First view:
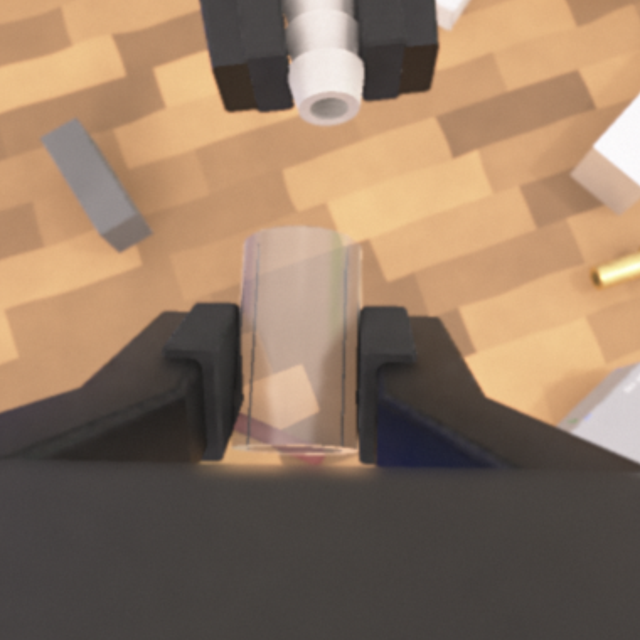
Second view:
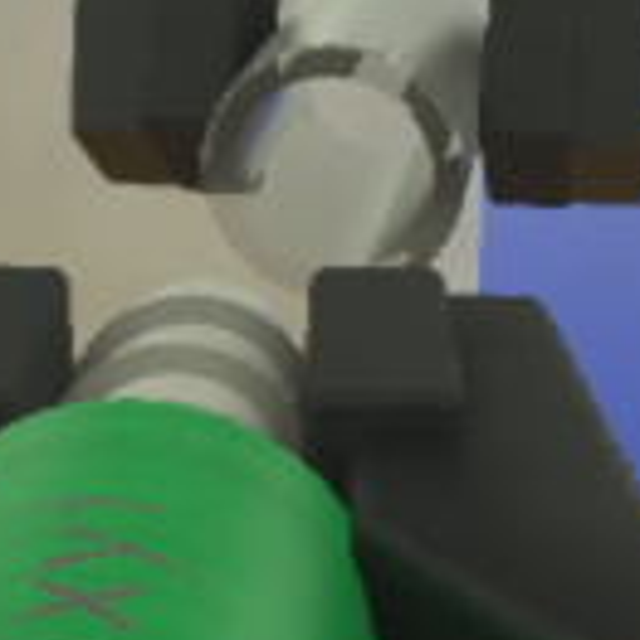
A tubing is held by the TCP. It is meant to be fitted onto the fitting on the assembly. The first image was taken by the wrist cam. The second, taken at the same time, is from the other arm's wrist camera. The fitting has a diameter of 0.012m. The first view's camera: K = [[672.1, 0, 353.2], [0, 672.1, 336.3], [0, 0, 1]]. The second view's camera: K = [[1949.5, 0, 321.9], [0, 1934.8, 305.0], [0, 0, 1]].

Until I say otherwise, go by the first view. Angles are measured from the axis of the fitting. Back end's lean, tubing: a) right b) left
b
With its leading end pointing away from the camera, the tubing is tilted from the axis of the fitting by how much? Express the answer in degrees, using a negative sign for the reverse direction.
1
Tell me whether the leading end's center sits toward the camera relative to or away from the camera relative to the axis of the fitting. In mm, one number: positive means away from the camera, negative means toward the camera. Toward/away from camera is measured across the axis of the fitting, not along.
-3.6
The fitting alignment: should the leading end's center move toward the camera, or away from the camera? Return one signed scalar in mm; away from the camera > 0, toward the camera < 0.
3.6
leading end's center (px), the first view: (303, 247)
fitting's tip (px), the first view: (329, 109)
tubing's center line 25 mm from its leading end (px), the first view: (295, 429)
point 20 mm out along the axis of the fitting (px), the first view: (340, 232)
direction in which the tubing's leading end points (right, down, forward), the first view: [0.02, -0.97, 0.24]
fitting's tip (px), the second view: (207, 366)
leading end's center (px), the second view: (332, 176)
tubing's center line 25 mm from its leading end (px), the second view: (382, 79)
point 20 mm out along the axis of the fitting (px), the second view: (239, 247)
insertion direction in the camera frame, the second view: [-0.04, 0.33, -0.94]
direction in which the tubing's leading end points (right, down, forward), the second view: [-0.15, 0.35, -0.93]
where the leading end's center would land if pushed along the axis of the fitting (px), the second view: (315, 300)
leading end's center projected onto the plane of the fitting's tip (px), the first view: (291, 98)
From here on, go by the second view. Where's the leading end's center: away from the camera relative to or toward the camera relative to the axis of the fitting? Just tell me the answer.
toward
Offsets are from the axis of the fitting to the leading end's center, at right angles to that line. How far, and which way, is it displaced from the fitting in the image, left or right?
4.6 mm right
